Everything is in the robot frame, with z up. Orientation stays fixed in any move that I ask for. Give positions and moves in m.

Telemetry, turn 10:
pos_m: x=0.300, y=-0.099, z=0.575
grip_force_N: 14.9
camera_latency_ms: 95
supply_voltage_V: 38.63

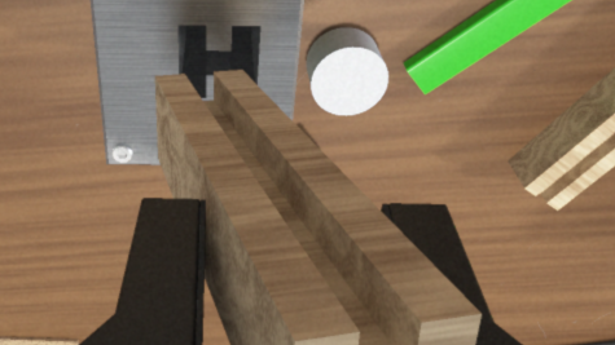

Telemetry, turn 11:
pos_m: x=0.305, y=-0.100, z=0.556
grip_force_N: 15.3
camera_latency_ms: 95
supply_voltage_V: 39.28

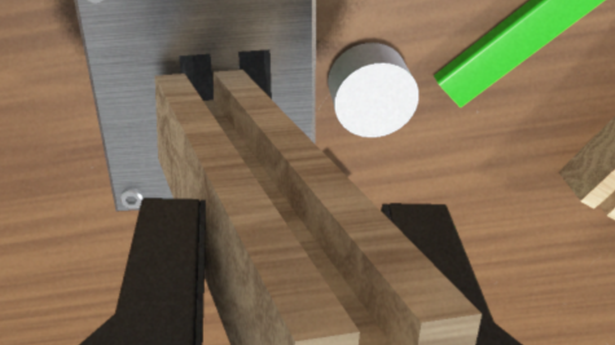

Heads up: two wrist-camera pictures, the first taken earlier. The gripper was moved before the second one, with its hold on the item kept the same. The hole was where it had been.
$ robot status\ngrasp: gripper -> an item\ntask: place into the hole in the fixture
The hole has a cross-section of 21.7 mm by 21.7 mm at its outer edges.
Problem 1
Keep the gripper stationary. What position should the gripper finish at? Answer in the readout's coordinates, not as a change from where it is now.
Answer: x=0.305, y=-0.100, z=0.556
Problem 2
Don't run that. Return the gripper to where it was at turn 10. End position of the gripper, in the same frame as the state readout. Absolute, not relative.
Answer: x=0.300, y=-0.099, z=0.575
